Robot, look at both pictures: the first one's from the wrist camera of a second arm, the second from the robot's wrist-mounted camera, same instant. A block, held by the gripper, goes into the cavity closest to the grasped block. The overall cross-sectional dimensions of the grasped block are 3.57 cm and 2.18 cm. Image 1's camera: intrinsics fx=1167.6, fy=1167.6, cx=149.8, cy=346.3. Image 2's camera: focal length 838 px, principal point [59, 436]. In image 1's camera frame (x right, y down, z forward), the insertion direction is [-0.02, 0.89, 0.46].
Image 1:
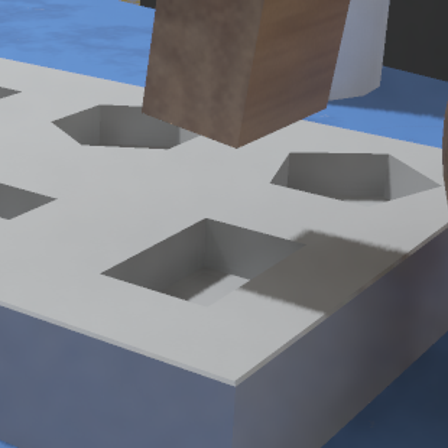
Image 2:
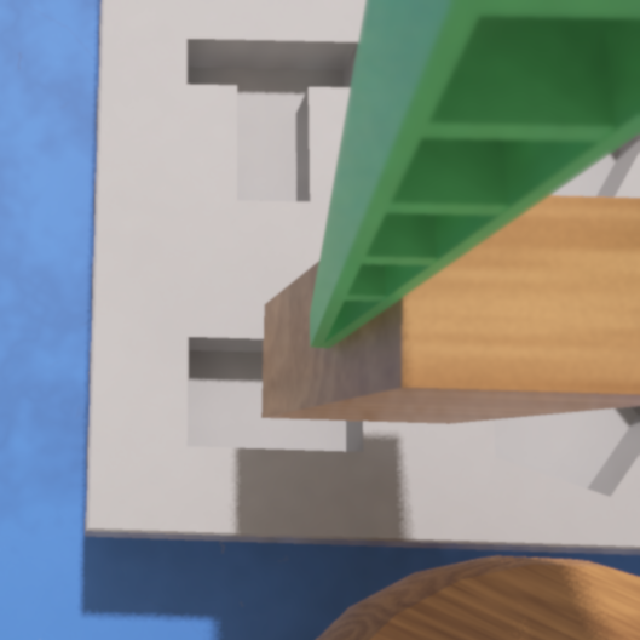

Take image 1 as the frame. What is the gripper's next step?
Tilt the block's back end 7° left and 3° to the far side, pivoting on its leading end. Shift the block 4.6 mm left and 7.4 mm to the near side. Then push it straight in.
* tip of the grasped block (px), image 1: [237, 110]
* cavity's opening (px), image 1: [206, 258]
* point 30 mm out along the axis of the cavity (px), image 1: [213, 115]
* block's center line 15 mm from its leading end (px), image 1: [250, 36]
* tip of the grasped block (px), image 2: [356, 364]
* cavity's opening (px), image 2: [274, 393]
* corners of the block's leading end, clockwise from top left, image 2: [264, 304], [451, 310], [449, 424], [261, 418]
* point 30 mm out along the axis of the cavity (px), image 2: [312, 360]
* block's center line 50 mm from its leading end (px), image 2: [485, 321]
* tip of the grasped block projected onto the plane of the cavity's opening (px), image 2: [313, 395]
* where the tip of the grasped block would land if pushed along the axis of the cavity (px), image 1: [229, 246]
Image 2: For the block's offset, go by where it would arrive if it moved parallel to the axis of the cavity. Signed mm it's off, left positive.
-8.7 mm
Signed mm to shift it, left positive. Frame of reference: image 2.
8.7 mm
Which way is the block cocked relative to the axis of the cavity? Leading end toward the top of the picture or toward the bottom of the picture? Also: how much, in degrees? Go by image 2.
up, 7°
